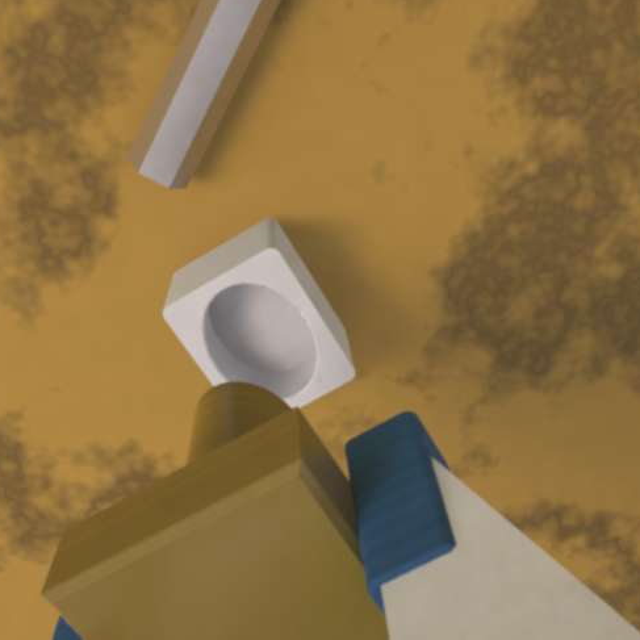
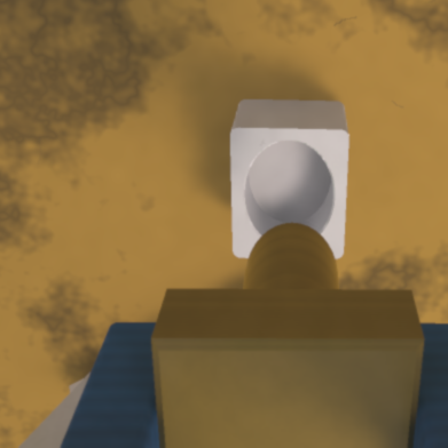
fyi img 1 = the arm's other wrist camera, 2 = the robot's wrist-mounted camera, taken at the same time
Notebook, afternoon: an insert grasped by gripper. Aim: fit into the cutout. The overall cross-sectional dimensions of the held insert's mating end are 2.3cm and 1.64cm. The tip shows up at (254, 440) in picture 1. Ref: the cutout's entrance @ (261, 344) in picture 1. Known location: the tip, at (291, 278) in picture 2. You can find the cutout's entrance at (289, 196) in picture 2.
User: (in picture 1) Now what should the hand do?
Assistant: It's lined up and straight, so push it straight in.

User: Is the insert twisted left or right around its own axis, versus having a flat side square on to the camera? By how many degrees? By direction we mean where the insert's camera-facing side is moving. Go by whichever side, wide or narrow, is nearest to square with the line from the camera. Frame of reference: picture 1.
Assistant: 33.1° left
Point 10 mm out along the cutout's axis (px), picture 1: (261, 368)
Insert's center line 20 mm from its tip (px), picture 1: (252, 525)
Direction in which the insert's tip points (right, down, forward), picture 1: [-0.04, -0.37, 0.93]
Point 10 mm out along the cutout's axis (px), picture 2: (287, 217)
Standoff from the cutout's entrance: 32 mm
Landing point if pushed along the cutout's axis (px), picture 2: (294, 196)
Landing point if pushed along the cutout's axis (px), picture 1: (255, 347)
